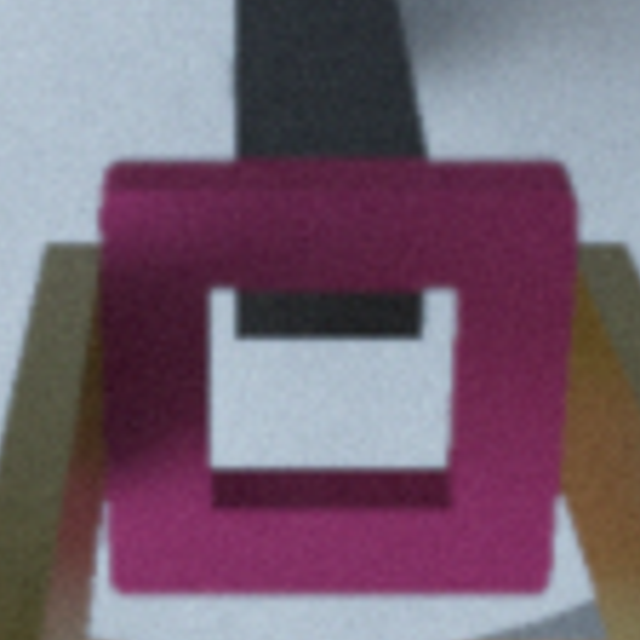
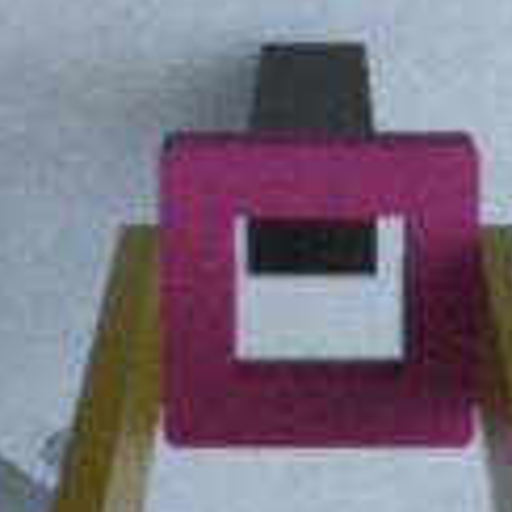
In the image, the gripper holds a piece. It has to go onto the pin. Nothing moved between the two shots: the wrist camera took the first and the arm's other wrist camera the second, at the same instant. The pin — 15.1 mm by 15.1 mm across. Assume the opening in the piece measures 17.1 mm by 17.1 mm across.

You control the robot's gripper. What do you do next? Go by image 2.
Shift the piece 1 mm left. Then guide it straight on.
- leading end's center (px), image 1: (331, 363)
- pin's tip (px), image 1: (331, 254)
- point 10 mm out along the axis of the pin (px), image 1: (337, 314)
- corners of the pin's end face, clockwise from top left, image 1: (235, 166), (431, 166), (423, 340), (235, 340)
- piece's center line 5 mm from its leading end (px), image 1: (334, 398)
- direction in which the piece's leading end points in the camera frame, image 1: [0.00, -0.45, 0.89]
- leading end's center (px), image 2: (318, 279)
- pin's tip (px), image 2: (311, 214)
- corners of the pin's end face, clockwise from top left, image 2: (245, 150), (377, 150), (377, 277), (246, 277)
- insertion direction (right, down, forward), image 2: [0.00, -0.20, 0.98]
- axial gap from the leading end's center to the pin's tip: 18 mm
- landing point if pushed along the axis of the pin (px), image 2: (318, 218)
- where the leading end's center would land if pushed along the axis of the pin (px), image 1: (320, 248)
